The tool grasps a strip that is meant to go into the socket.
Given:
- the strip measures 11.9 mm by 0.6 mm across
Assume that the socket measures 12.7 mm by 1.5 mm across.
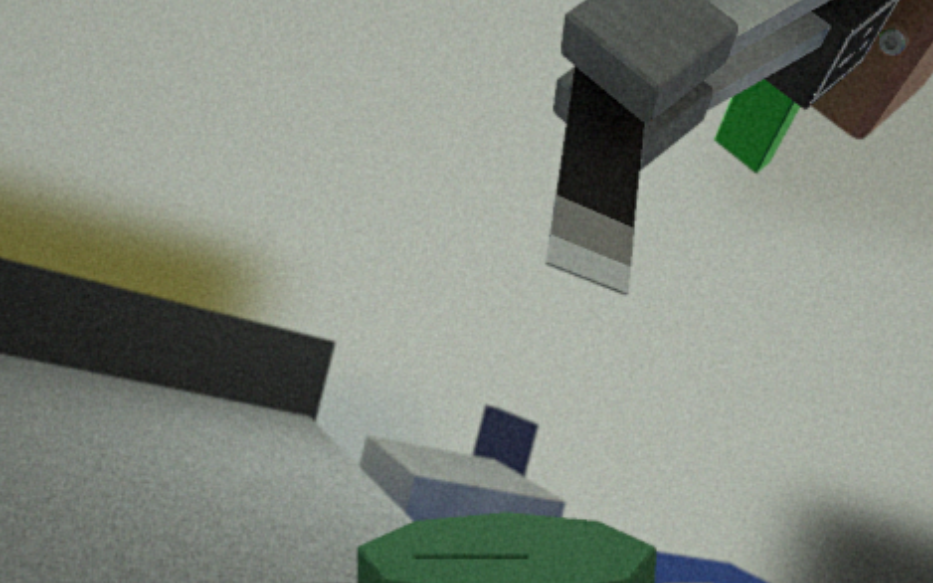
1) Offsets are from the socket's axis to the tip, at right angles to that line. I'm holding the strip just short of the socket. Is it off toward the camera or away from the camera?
It's off away from the camera.
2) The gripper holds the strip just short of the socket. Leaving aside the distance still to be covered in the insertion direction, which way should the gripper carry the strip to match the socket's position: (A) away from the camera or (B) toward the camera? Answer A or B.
B
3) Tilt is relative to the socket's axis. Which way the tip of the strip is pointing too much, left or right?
It points too much to the left.
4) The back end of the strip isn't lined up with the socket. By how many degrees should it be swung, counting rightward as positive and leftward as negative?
-7°
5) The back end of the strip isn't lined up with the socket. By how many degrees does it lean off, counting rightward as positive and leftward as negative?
+7°
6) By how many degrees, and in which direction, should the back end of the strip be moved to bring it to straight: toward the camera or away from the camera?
27°, toward the camera
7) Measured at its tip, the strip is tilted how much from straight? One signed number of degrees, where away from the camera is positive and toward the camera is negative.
-27°
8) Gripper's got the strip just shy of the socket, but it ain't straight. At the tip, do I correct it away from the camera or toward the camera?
Away
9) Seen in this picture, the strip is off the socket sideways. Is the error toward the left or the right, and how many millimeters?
Toward the right, 13.8 mm
